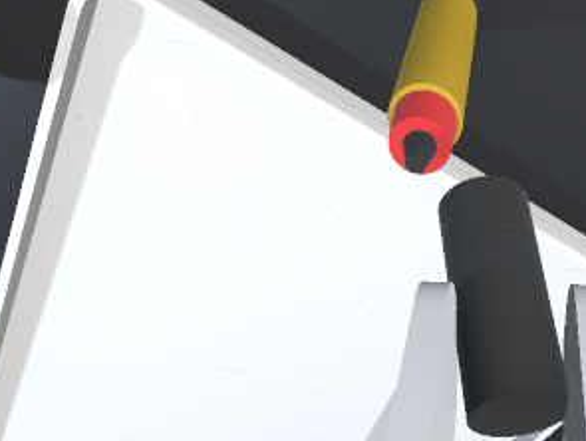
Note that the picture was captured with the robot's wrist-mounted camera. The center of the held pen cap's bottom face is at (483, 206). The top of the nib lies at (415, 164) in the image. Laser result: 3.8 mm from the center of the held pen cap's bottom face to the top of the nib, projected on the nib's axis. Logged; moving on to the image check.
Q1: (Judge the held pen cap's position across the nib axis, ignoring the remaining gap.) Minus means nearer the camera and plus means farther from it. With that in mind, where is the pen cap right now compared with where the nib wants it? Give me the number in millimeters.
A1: +3 mm

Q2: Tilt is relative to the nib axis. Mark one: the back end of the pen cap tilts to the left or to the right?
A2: right

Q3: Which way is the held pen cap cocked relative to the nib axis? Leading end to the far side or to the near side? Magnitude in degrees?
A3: near side, 16°

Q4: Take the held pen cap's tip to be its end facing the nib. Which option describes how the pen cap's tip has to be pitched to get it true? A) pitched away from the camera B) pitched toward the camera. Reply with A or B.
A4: A
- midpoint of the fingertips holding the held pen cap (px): (511, 318)
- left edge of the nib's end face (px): (404, 162)
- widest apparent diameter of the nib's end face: 22 px
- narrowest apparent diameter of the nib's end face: 19 px
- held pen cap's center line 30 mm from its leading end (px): (514, 385)
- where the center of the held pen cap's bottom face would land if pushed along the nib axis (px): (484, 192)
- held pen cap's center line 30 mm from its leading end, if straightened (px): (472, 342)
